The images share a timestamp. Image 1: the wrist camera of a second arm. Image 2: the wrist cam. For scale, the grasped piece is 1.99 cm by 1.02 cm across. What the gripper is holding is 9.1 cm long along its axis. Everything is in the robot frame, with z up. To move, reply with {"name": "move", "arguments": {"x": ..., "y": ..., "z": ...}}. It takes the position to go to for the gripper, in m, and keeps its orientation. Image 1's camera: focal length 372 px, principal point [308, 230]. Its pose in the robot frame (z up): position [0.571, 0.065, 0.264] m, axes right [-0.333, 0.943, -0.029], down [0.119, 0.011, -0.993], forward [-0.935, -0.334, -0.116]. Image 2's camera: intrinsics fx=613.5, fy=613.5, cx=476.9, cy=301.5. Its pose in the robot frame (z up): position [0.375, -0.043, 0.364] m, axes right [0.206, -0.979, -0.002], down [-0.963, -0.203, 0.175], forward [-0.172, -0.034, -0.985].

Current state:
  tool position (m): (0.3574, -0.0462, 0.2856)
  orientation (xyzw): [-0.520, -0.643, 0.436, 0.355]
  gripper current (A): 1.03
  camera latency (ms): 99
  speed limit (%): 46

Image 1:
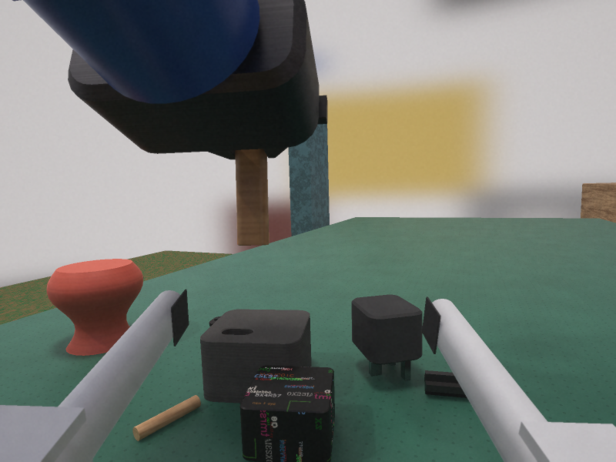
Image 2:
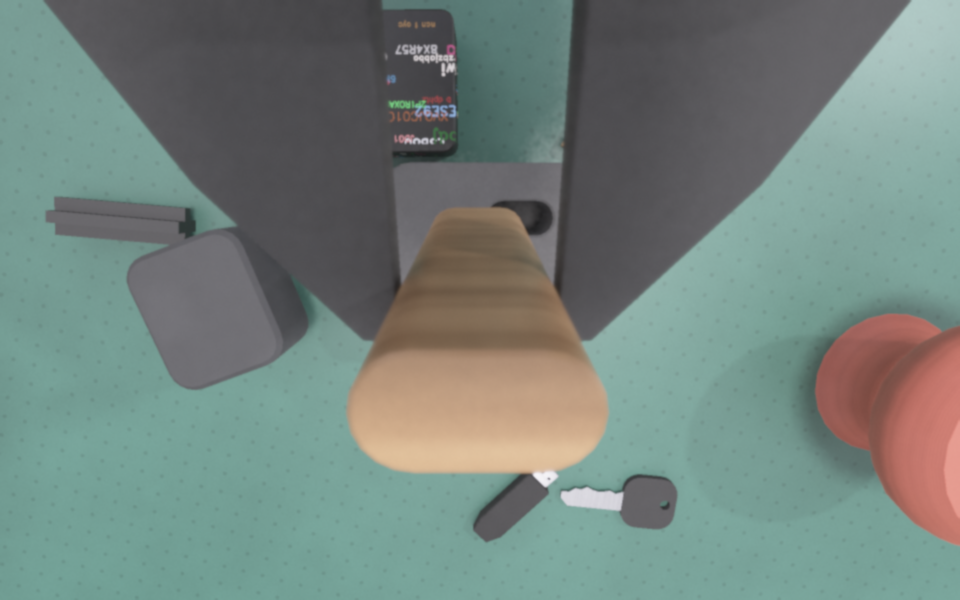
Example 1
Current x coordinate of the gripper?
0.3574
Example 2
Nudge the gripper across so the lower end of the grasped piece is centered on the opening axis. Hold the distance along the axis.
{"name": "move", "arguments": {"x": 0.3605, "y": -0.0588, "z": 0.2856}}
